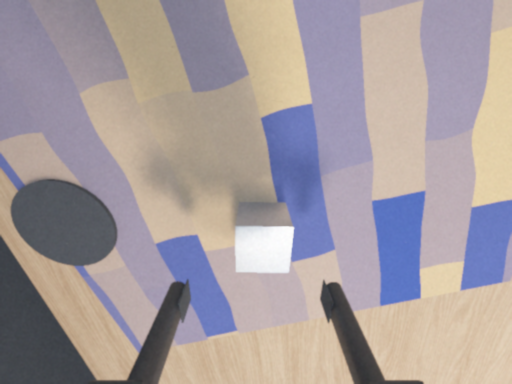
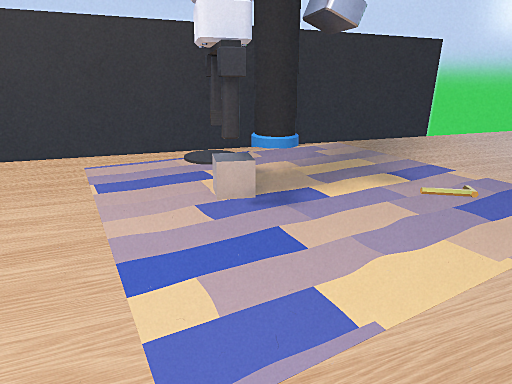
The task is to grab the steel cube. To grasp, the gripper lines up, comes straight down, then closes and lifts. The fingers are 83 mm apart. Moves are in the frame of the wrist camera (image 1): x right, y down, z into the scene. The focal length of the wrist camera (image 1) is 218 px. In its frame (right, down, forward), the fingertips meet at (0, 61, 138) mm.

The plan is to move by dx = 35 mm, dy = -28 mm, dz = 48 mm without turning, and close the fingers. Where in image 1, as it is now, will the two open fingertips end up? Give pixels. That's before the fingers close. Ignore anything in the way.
(247, 231) and (344, 231)

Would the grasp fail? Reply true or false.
true

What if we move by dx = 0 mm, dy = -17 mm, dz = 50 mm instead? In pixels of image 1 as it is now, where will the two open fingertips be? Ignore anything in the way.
(207, 243) and (303, 243)

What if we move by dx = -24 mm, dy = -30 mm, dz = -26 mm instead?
(128, 253) and (290, 253)
